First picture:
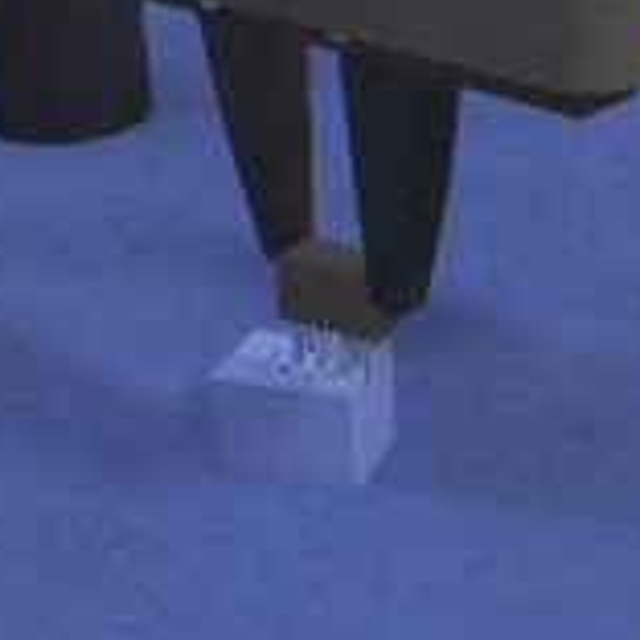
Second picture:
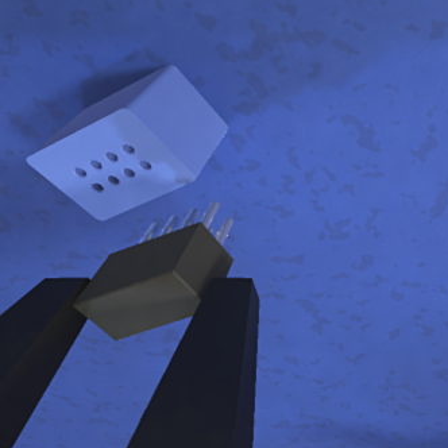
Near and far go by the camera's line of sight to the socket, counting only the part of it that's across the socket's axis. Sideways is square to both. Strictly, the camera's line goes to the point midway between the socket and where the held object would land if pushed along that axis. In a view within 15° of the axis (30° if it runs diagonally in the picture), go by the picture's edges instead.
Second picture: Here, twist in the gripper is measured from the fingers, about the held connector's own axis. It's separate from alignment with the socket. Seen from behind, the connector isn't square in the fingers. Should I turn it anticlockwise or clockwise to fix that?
clockwise

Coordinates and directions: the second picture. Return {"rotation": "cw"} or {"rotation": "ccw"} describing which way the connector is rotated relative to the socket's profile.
{"rotation": "cw"}

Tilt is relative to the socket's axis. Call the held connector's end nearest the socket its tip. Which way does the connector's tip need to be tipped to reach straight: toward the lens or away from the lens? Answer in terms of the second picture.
Toward the lens, by 5°.

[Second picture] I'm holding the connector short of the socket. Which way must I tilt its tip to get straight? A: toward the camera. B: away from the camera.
A

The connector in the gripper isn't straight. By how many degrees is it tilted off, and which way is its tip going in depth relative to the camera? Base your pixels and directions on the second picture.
5°, tip away from the camera

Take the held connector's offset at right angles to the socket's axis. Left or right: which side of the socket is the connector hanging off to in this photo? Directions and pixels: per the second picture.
right

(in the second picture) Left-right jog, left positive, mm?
20 mm

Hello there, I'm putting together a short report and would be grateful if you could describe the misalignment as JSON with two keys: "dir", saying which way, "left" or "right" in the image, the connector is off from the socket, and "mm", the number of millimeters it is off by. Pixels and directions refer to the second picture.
{"dir": "right", "mm": 20}
